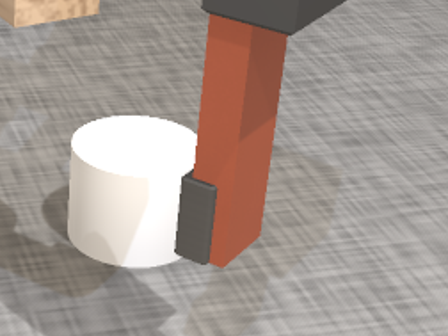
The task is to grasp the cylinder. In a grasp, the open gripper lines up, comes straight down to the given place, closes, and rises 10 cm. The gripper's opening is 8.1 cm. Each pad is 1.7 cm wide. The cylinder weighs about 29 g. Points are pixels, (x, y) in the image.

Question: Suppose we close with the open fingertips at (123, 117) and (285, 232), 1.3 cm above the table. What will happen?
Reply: A finger catches its edge, and pushes it aside.
